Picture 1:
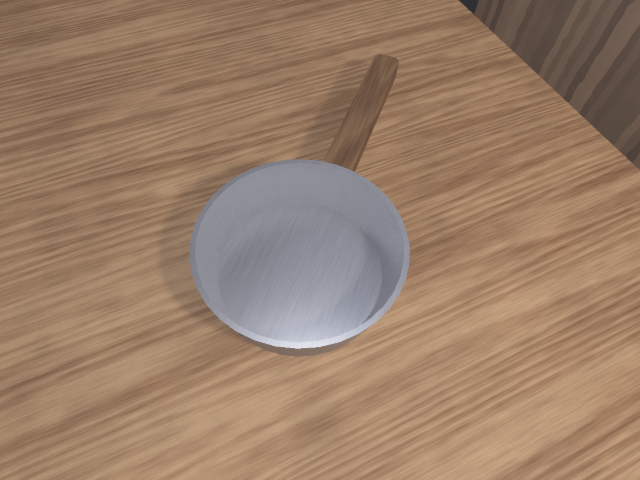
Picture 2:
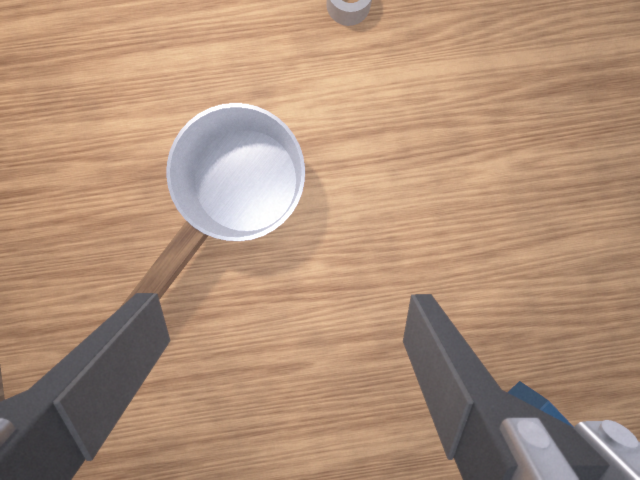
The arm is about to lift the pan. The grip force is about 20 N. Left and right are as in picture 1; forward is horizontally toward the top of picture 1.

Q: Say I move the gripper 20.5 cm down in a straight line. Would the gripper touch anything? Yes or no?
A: No
